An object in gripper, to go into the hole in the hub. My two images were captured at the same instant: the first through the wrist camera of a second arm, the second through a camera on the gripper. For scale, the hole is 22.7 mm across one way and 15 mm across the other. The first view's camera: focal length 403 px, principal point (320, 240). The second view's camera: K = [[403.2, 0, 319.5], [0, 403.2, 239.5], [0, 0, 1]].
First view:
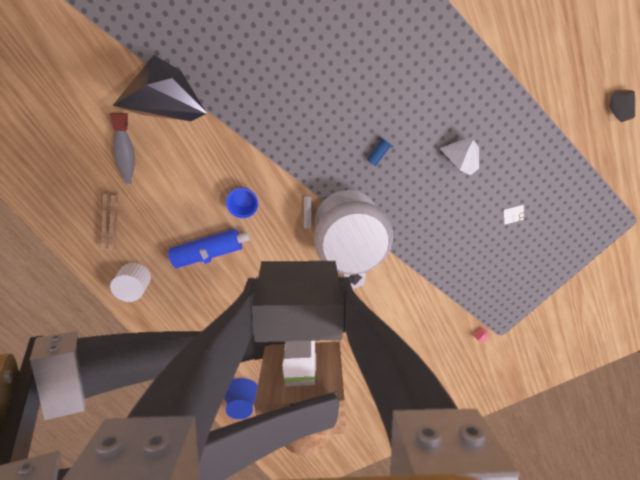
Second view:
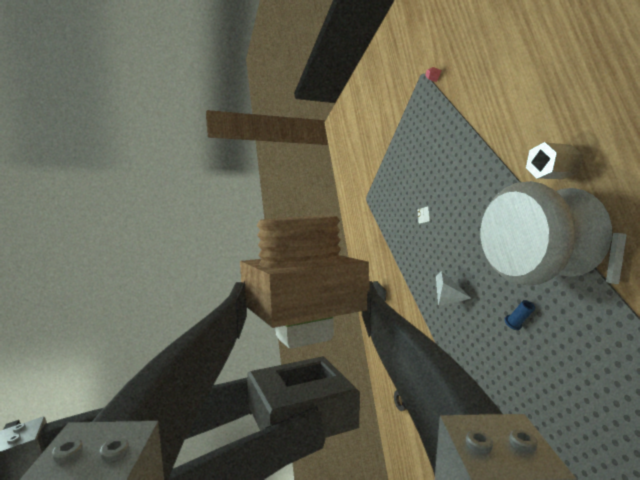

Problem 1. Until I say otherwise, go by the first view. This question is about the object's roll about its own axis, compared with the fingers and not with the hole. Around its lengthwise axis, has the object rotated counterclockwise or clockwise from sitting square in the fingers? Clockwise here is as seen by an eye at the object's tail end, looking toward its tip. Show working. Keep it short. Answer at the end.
Across its tip, its midline runs from (285, 345) to (311, 344)
Square in the fingers, that would run from (286, 349) to (310, 341)
So it's rolled about 24° counterclockwise
Final answer: Counterclockwise
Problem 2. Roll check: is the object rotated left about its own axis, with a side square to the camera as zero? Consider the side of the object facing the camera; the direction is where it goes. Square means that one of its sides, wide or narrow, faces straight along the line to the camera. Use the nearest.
Yes
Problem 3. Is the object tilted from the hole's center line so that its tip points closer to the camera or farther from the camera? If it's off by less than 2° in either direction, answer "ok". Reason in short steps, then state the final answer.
Tip at (298, 345)
30 mm back along its center line: (303, 392)
If it were straight, that would be at (299, 391)
The difference has a component of 0.4 px closer to the camera
At about 1.41 px/mm, that's 0.4 / 1.41 = 0.3 mm
Its tail end leans asin(0.3 / 30) = 1° that way, so its tip points farther from the camera
Final answer: ok
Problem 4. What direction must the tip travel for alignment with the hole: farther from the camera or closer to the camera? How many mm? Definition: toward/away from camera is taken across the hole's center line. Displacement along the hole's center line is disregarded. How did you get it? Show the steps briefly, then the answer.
The first view: tip at (298, 345), hole at (308, 310)
The second view: tip at (304, 340), hole at (305, 373)
Let g be the gap along the axis, d the offset away from the first view's camera, and s the offset to the right in the first view
s ≈ -5.0 mm
In the first view it looks 16.8 mm out along the axis: 0.84 g - 0.55 d - 0.01 s = 16.8
In the second view it looks 0.0 mm across the axis (right is positive): 0.93 d - 0.37 s = 0.0
Solving: g = 18.6 mm, d = -2.0 mm
Final answer: Farther, 2.0 mm
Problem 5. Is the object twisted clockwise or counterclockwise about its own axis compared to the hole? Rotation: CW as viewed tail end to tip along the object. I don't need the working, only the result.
Counterclockwise
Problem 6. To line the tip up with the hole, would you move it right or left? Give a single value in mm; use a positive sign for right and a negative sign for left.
+5.0
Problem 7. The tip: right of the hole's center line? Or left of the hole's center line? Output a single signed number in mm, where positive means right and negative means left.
-5.0
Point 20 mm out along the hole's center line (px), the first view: (308, 344)
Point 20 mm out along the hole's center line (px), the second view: (304, 332)
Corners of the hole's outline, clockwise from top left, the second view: (277, 370), (320, 361), (333, 375), (287, 385)
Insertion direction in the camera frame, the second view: [0.01, 0.99, 0.16]
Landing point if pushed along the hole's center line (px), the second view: (305, 378)
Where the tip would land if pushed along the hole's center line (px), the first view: (298, 313)
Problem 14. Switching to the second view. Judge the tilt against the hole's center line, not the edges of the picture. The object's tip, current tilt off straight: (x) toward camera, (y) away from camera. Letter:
x
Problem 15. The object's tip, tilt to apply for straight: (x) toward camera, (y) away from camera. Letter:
y
